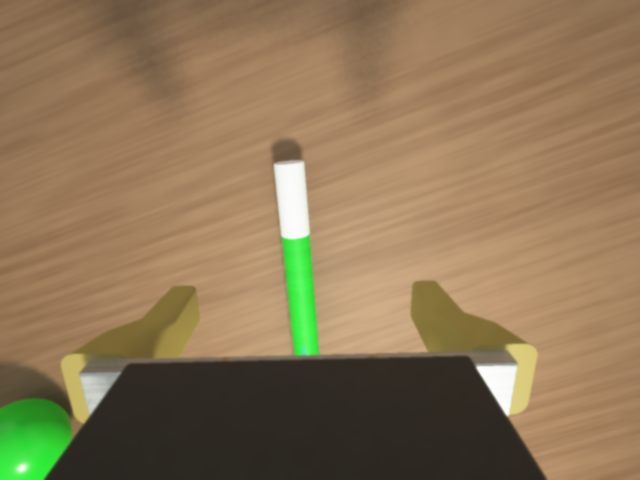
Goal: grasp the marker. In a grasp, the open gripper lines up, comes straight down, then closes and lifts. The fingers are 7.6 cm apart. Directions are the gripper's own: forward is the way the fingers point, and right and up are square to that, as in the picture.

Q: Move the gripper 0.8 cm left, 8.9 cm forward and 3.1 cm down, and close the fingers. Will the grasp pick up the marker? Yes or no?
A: Yes

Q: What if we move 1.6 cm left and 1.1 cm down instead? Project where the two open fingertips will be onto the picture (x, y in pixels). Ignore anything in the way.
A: (157, 333) and (365, 329)

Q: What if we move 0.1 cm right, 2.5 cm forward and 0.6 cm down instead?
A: (219, 289) and (399, 285)

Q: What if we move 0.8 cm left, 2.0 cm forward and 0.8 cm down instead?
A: (194, 299) and (378, 295)

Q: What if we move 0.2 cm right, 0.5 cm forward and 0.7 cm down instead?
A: (209, 315) and (411, 311)
